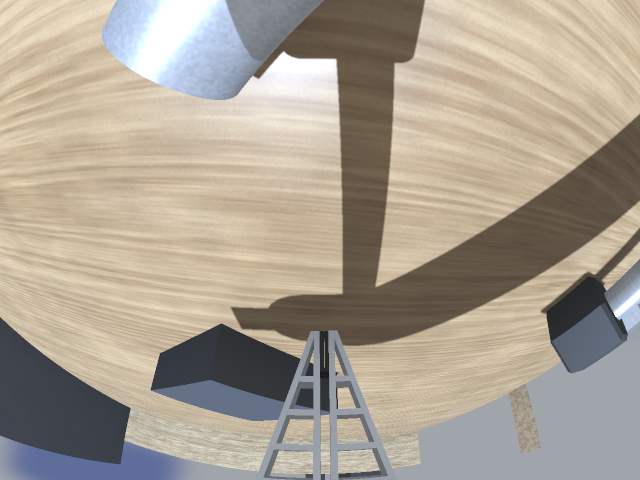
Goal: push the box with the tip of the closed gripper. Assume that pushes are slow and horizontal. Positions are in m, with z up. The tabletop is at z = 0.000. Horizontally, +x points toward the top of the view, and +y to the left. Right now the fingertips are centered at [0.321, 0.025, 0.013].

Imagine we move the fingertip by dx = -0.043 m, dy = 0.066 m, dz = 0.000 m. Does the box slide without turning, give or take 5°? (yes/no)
no

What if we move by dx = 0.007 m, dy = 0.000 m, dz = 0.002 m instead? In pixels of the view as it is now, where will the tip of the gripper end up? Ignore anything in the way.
[324, 332]
